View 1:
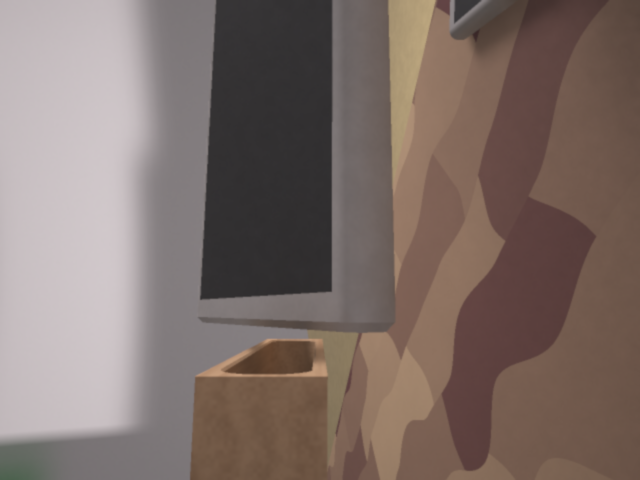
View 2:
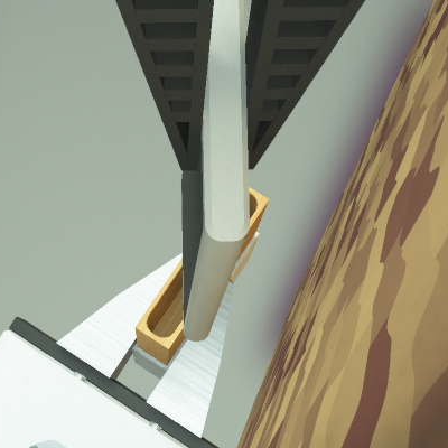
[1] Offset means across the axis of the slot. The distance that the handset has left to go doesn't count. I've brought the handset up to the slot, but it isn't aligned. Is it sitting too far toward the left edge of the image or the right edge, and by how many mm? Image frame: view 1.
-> The left edge, 2.9 mm
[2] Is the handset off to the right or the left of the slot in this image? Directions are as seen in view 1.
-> The left
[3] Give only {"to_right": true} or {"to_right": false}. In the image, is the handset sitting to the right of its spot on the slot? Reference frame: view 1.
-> {"to_right": false}
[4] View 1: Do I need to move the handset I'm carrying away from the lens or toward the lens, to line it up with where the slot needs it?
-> I need to move it away from the lens.
